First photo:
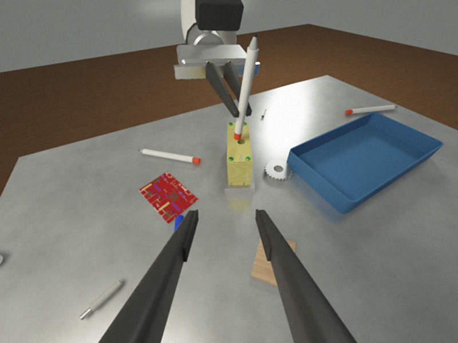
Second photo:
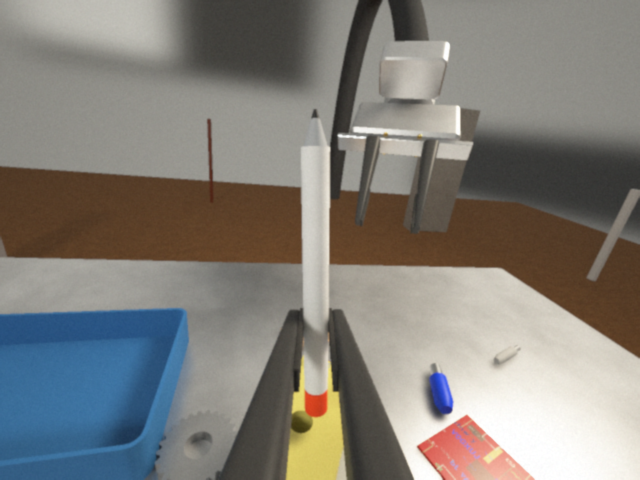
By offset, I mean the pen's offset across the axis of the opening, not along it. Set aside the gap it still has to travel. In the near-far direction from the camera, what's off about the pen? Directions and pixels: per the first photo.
It's too near the camera.

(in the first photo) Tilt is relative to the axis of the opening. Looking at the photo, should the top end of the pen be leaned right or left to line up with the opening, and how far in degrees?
Left, 8°

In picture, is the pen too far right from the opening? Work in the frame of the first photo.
No

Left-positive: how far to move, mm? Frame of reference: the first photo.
-6 mm

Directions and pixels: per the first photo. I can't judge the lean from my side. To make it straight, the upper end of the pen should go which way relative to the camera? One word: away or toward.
away
